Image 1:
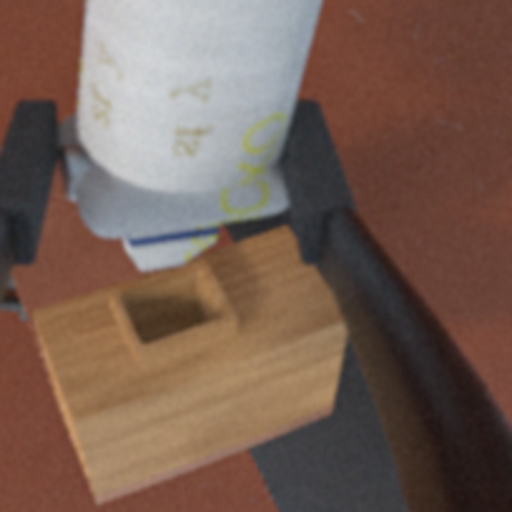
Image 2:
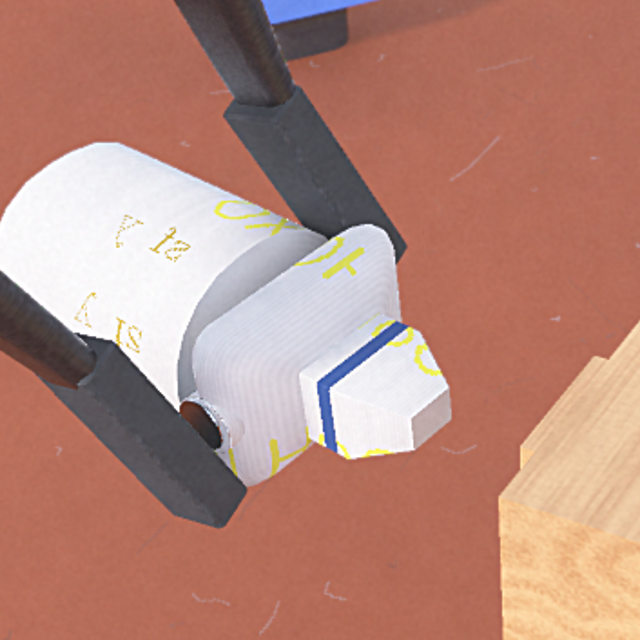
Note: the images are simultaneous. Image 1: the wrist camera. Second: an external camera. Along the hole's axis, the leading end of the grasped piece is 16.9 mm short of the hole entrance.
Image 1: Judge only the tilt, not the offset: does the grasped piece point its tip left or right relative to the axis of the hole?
left
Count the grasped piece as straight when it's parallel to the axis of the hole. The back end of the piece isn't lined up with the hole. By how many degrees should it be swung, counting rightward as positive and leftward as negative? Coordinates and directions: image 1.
-10°
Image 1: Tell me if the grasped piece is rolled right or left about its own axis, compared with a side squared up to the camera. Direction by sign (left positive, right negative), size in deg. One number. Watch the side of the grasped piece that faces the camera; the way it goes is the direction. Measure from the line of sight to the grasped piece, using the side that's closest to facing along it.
-25
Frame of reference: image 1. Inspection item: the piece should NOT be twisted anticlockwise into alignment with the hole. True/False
False
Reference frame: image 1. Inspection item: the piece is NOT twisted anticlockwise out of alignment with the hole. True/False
True
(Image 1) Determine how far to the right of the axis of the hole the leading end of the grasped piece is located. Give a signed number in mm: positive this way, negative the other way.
-1.9
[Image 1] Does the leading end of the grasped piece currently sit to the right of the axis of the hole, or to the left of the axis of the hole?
left
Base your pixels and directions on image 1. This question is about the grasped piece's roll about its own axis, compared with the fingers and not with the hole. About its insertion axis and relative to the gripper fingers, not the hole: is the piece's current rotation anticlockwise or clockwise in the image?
anticlockwise
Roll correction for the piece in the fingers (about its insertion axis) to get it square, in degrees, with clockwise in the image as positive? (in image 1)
19°
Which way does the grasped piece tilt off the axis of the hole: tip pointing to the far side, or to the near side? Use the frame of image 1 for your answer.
near side
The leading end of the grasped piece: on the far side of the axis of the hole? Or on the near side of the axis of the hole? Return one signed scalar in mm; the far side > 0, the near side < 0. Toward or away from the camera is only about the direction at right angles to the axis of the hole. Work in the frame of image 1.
-1.6
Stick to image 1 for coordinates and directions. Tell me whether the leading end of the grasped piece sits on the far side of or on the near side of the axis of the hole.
near side
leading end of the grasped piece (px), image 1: (157, 256)
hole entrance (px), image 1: (172, 305)
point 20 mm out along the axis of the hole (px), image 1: (166, 237)
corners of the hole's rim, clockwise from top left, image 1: (117, 294), (200, 266), (228, 315), (141, 346)
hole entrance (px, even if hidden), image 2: (558, 450)
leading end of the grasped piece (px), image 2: (431, 418)
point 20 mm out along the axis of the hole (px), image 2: (419, 407)
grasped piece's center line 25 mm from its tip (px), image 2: (288, 347)
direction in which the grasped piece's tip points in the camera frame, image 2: [0.80, 0.38, -0.47]
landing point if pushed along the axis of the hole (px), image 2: (550, 455)
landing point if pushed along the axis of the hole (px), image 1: (162, 312)
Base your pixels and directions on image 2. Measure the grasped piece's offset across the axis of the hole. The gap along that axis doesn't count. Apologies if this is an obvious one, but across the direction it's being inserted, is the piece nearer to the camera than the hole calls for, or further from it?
nearer
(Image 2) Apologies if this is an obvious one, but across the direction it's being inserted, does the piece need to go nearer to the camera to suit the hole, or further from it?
further
